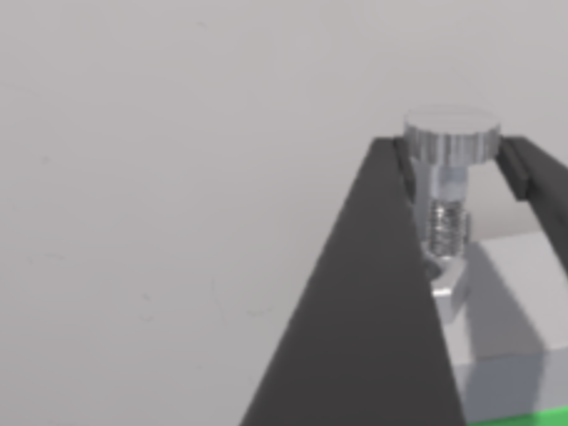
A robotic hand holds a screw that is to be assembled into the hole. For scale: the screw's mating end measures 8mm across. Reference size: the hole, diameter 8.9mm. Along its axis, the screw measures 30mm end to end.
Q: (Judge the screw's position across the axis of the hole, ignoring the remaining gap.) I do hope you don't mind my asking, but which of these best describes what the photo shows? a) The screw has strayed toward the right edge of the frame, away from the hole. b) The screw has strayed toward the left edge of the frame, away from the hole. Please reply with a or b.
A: a

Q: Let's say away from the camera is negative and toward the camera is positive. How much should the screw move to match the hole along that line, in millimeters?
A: -5.4 mm

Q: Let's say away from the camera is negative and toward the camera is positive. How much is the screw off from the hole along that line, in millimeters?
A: +5.4 mm

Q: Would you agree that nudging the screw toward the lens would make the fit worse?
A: Yes

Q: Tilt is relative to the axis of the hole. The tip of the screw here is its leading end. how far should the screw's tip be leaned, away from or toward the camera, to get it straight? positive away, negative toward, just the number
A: +11.3°

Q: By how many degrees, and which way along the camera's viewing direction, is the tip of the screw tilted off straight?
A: 11.3° toward the camera

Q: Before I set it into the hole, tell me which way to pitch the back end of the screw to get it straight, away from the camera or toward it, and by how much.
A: Toward the camera by 11.3°

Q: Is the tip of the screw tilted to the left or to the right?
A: The tip is tilted to the left.
